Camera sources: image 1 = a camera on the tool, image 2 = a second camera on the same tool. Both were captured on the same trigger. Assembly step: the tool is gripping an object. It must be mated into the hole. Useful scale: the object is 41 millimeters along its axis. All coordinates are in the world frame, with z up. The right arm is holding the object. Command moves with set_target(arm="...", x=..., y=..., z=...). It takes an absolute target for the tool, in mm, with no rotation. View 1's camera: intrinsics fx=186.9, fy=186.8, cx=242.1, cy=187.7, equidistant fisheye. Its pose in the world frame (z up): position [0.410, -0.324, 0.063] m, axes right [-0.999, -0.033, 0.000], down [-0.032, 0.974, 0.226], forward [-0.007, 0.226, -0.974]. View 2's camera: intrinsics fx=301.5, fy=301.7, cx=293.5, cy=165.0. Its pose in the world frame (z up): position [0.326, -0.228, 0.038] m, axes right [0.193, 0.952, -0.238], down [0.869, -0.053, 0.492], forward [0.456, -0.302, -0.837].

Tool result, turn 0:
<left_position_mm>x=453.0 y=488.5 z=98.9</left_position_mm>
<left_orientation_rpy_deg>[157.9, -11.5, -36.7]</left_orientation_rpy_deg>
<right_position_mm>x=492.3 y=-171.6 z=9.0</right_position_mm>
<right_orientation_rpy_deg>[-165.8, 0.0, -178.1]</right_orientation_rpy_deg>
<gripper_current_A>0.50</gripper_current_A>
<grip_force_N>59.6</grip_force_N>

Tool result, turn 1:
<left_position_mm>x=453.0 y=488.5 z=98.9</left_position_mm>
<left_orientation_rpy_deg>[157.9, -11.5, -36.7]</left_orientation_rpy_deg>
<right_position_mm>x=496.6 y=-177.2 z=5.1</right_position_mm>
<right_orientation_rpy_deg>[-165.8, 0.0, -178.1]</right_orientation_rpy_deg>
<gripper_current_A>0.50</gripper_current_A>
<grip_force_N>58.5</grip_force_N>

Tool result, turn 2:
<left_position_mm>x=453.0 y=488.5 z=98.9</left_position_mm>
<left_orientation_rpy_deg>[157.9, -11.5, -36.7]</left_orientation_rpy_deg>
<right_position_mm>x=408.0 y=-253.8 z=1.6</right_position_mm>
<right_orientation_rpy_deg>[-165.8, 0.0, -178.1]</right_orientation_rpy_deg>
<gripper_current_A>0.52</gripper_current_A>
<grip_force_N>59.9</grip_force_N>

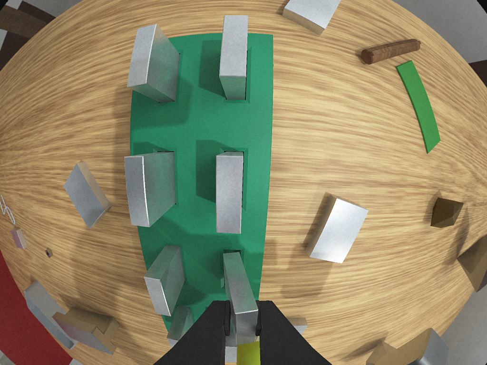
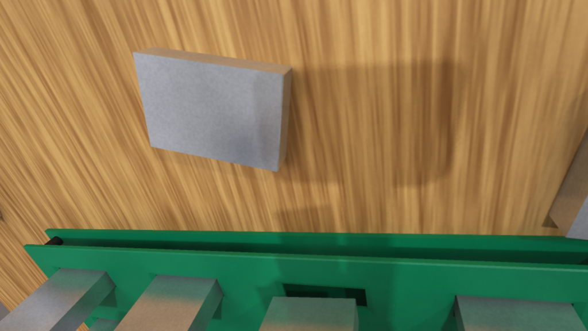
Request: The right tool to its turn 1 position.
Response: set_target(arm="right", x=496.6, y=-177.2, z=5.1)
